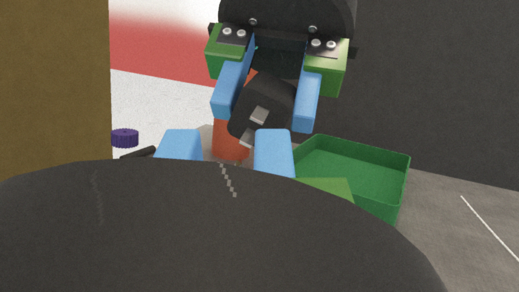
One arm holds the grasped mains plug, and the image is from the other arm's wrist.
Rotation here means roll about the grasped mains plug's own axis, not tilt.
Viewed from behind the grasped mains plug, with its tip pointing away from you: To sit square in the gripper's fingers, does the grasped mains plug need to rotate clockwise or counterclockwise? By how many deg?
17.9° clockwise
